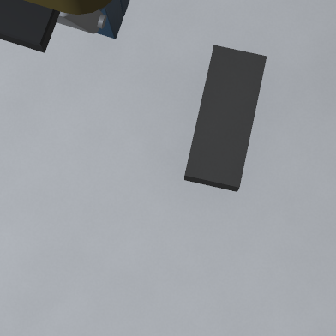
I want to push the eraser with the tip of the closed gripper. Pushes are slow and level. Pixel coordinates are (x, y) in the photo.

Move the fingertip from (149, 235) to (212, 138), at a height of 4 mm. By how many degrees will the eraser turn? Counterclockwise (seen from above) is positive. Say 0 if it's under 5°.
0
